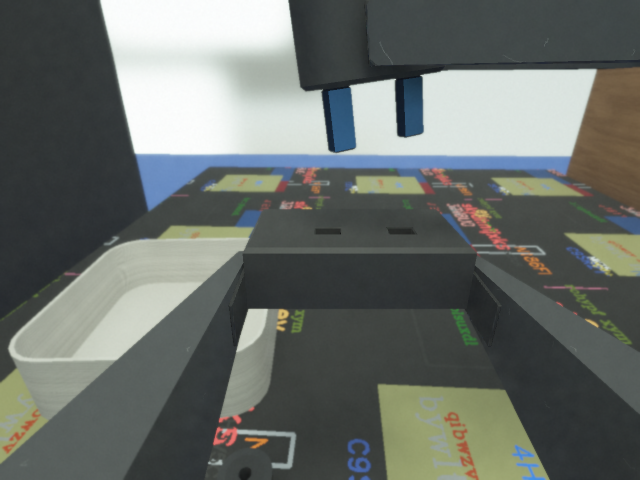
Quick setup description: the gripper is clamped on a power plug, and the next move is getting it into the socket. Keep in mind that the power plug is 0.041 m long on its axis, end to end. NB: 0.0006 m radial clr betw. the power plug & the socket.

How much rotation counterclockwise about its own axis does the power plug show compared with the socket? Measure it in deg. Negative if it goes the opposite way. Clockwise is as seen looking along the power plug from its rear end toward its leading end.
25
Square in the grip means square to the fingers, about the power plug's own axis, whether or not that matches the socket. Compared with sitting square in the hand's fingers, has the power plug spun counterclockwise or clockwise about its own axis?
Counterclockwise
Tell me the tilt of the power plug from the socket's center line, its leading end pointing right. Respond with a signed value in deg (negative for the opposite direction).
8
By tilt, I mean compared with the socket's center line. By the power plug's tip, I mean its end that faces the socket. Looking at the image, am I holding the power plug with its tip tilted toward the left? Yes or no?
No
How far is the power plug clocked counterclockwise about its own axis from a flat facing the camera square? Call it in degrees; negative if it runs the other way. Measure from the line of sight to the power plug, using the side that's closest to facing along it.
33
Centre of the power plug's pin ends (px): (377, 143)
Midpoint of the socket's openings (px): (364, 230)
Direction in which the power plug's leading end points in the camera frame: [0.13, 0.91, 0.39]
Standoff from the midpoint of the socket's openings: 26 mm
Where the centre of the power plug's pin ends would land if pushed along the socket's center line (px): (372, 230)
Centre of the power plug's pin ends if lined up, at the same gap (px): (369, 143)
